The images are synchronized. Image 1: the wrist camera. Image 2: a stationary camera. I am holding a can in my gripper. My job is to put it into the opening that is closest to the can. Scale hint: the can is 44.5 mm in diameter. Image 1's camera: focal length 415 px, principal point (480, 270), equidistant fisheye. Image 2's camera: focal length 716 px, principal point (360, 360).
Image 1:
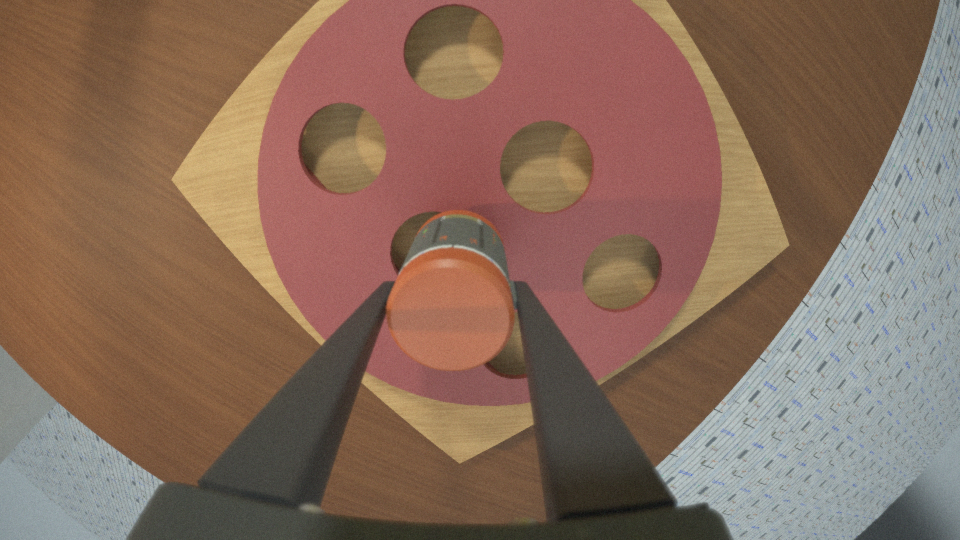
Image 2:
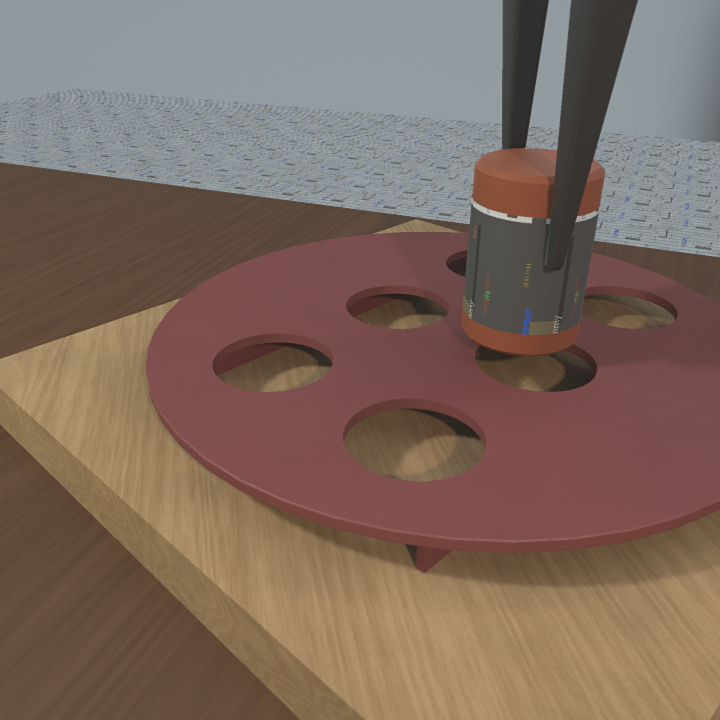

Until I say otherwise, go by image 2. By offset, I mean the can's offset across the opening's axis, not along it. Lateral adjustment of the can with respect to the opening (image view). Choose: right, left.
Right

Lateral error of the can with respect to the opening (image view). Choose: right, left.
Left

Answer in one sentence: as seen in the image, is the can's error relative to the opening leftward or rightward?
Its error is leftward.

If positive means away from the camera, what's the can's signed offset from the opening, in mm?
+10.4 mm

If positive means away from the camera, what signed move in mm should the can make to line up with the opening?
-10.4 mm
